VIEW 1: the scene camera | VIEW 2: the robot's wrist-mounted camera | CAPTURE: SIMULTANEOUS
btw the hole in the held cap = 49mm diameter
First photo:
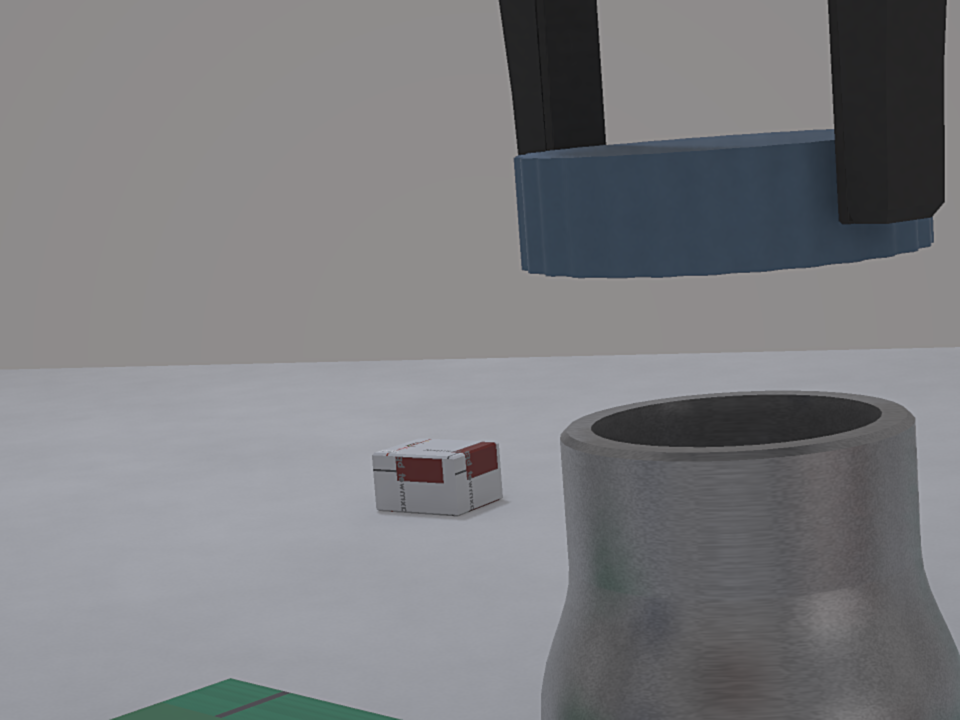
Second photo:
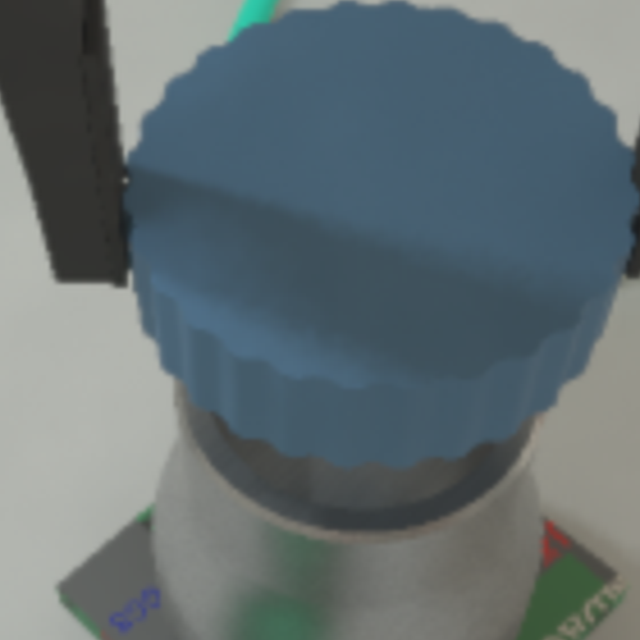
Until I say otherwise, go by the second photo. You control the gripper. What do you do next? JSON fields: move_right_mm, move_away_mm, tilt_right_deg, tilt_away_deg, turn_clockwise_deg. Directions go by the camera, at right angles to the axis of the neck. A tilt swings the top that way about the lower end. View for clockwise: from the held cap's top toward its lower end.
{"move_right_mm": 0.1, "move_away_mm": 0.0, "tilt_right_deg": 0, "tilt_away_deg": 0, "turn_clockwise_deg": 0}
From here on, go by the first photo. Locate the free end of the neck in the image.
(734, 419)
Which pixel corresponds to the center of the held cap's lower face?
(724, 254)
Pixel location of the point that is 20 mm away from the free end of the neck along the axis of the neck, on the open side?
(726, 270)
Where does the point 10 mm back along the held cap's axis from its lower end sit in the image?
(720, 178)
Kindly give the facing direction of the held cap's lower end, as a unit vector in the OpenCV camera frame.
[0.07, 0.99, 0.13]
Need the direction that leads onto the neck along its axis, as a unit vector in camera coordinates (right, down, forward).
[0.07, 0.99, 0.13]
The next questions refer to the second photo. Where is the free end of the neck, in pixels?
(358, 377)
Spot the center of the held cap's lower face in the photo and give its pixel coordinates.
(368, 266)
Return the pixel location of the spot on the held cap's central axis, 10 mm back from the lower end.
(373, 208)
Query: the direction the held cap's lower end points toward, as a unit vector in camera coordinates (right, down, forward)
[0.07, 0.50, 0.86]
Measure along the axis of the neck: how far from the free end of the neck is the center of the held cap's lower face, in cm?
2.22 cm
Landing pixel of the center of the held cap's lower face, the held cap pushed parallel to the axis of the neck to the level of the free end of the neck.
(358, 377)
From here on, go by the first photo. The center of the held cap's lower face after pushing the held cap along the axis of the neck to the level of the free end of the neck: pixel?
(734, 419)
